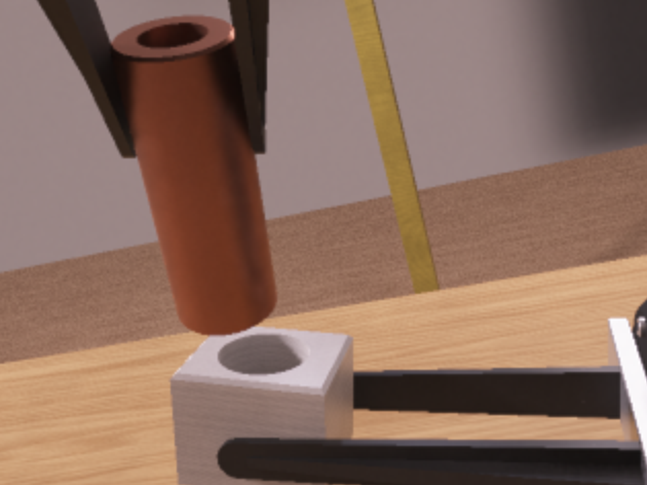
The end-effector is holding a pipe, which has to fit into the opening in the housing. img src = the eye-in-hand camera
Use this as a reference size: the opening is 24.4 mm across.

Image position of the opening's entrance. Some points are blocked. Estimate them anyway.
(264, 353)
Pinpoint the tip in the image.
(227, 302)
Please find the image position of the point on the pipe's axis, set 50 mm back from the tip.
(187, 107)
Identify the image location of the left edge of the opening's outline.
(217, 356)
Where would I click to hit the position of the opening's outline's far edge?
(262, 333)
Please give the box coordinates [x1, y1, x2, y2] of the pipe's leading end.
[177, 271, 277, 336]
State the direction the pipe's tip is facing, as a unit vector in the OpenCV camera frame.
[0.06, 0.82, 0.57]
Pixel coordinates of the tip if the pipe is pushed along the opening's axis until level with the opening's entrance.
(231, 384)
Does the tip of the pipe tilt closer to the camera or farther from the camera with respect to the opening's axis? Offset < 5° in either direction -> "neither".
Farther
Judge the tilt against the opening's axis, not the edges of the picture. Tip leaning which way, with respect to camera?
Away from the camera.
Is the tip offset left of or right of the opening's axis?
Left
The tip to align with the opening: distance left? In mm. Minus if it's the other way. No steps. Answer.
-8
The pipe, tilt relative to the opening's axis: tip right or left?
Right
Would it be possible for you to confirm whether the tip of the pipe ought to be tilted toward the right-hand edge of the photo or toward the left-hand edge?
It ought to be tilted toward the left-hand edge.
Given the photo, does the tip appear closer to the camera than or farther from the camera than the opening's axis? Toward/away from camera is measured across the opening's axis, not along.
Closer
